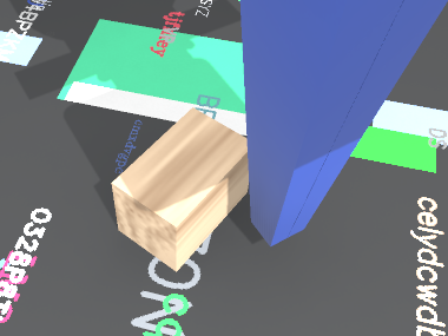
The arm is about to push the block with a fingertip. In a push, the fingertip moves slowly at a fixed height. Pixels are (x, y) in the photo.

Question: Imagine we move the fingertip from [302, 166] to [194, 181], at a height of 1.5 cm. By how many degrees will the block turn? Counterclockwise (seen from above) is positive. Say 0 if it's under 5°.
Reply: 30
